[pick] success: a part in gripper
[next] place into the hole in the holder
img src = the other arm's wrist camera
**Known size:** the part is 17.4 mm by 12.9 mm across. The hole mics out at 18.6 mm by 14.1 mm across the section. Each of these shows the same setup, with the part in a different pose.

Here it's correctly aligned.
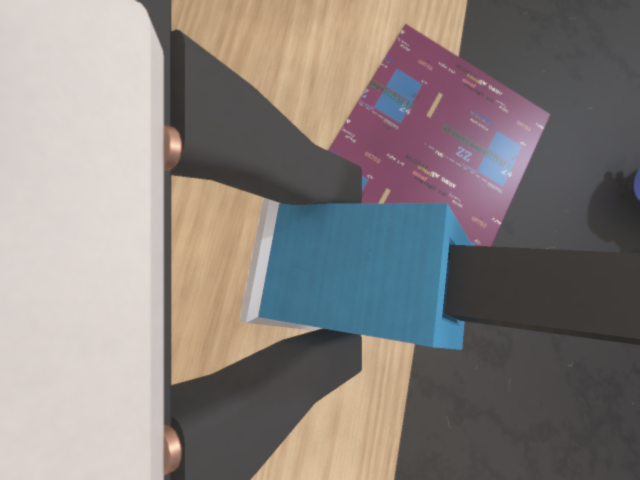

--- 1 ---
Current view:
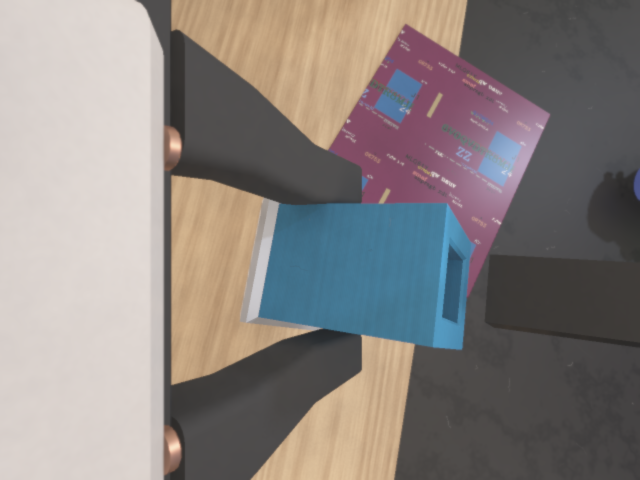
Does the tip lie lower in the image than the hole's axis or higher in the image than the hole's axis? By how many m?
0.001 m lower
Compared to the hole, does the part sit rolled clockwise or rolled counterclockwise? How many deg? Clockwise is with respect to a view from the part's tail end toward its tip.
0°
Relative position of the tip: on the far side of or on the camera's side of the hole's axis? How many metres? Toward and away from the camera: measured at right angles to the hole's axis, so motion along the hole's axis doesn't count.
0.006 m to the far side
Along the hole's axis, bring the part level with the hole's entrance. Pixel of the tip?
[460, 290]
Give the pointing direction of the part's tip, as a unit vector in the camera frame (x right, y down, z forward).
[-0.87, -0.04, 0.49]

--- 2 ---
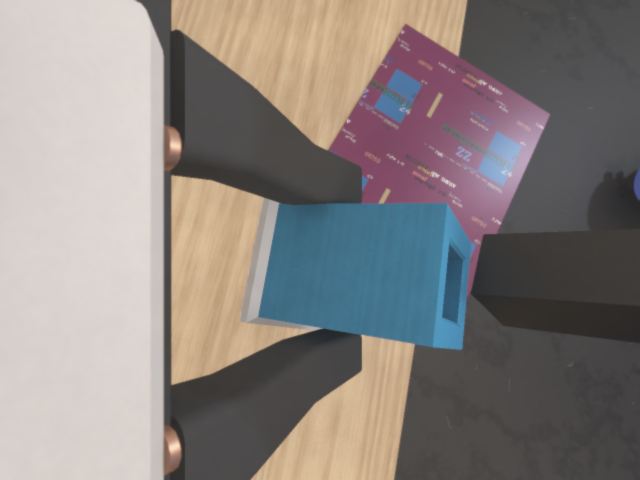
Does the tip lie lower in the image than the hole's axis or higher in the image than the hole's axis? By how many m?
0.001 m higher
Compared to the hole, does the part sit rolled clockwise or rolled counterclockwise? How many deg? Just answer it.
14° clockwise
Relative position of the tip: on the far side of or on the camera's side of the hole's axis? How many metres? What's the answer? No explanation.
0.006 m to the far side
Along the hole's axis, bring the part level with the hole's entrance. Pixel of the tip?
[461, 279]
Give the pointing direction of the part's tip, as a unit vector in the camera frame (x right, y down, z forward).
[-0.70, 0.02, 0.71]

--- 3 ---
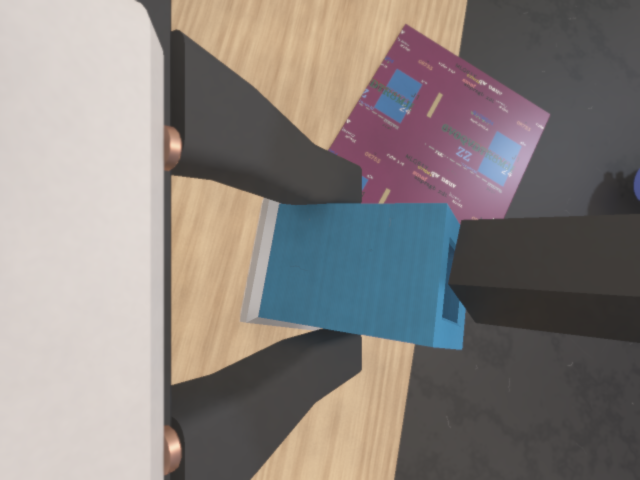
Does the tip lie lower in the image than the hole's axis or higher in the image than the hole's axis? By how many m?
0.003 m higher
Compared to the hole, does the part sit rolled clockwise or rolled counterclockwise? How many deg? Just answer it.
17° clockwise
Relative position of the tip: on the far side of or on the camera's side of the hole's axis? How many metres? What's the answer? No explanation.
0.005 m to the camera's side
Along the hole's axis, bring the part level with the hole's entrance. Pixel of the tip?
[451, 272]
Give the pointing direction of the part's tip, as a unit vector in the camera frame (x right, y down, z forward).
[-0.79, 0.00, 0.61]

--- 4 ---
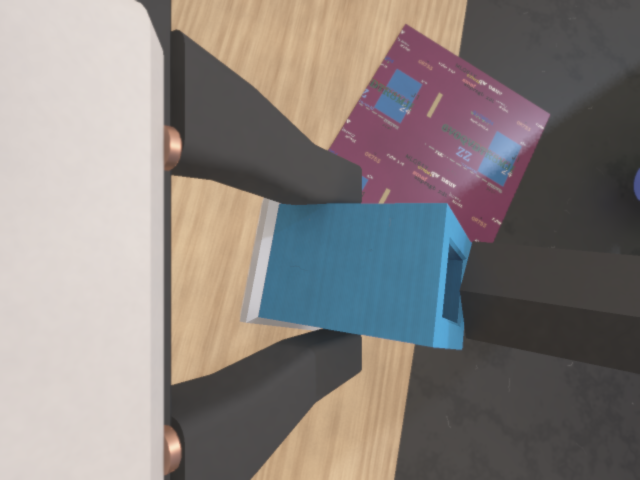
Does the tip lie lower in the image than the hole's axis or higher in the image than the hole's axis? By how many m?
0.001 m lower
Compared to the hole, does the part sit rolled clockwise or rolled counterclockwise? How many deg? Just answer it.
29° clockwise
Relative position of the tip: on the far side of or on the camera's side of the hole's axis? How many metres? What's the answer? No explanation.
0.006 m to the far side
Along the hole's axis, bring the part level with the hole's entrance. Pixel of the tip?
[460, 290]
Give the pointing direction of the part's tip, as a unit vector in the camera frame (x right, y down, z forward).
[-0.86, -0.09, 0.50]

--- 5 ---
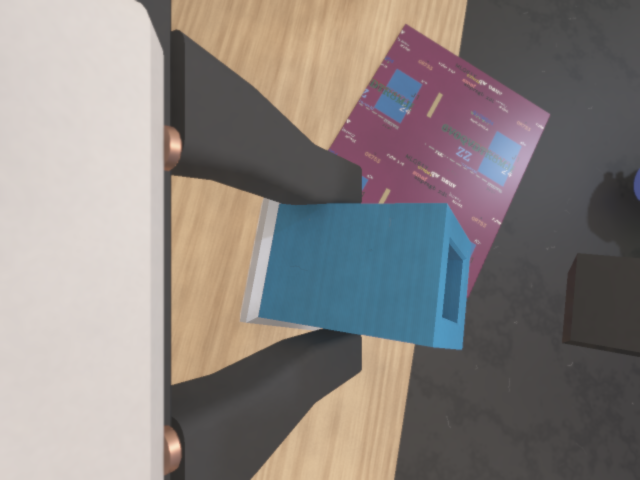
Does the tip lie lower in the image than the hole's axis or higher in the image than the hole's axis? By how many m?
0.001 m lower
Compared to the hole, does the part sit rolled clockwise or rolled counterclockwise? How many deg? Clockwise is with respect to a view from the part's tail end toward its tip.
0°
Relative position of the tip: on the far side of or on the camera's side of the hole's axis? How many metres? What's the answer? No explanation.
0.006 m to the camera's side
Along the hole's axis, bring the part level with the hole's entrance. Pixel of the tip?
[448, 290]
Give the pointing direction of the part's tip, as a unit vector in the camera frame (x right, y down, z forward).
[-0.87, -0.09, 0.48]

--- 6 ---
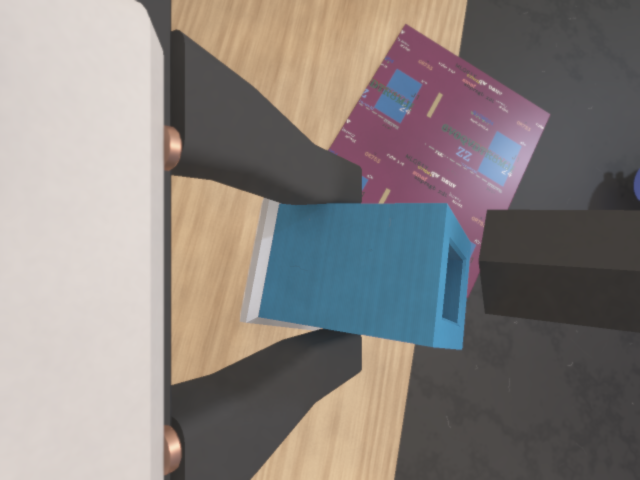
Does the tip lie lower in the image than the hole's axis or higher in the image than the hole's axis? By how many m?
0.005 m higher
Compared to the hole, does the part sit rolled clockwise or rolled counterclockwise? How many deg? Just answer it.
27° clockwise
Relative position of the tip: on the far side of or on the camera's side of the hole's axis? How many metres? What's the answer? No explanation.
0.002 m to the far side
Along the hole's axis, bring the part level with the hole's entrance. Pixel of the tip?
[458, 261]
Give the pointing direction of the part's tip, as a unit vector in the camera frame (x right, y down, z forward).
[-0.87, -0.04, 0.49]

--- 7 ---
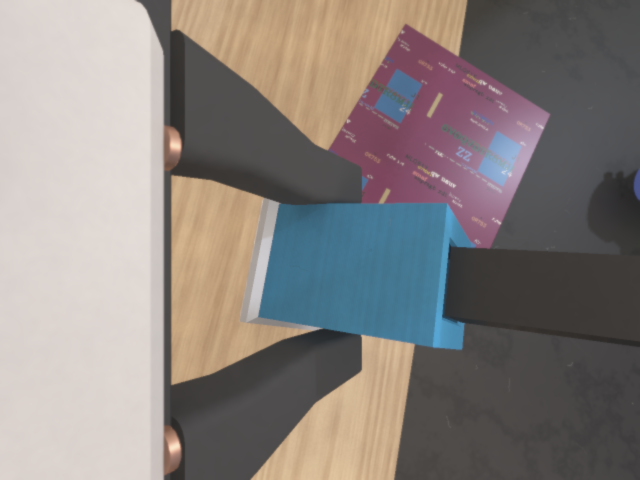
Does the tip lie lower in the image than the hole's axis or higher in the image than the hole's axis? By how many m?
0.000 m
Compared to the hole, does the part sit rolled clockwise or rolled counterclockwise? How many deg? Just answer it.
0°
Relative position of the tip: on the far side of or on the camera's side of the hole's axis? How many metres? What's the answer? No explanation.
0.000 m
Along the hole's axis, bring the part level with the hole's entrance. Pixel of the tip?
[455, 287]
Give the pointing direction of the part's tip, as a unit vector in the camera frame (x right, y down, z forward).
[-0.87, -0.04, 0.49]
